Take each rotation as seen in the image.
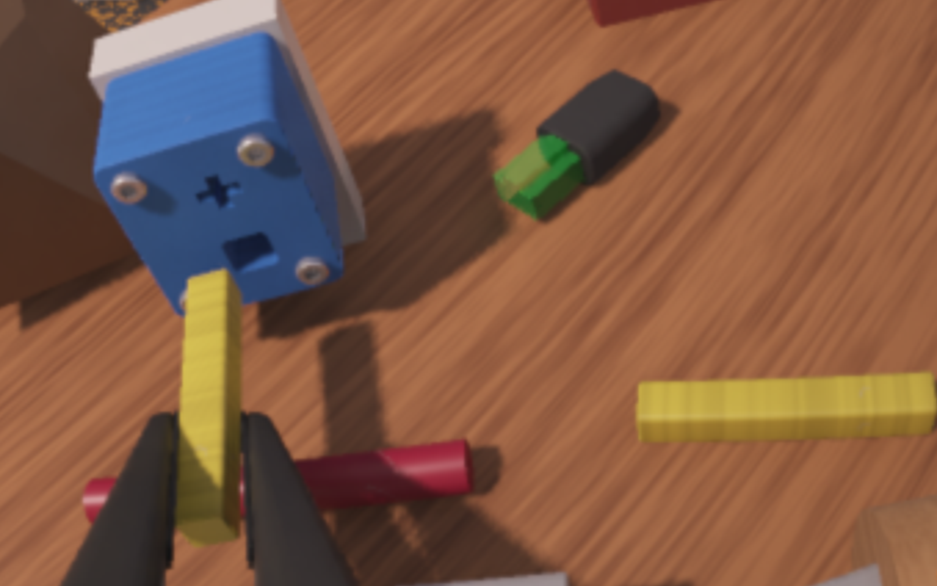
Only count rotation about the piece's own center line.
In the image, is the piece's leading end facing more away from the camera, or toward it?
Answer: away
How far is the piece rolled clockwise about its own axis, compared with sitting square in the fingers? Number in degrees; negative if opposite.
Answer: -23
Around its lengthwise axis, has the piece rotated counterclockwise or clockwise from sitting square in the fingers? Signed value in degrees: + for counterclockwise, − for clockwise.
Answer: 23
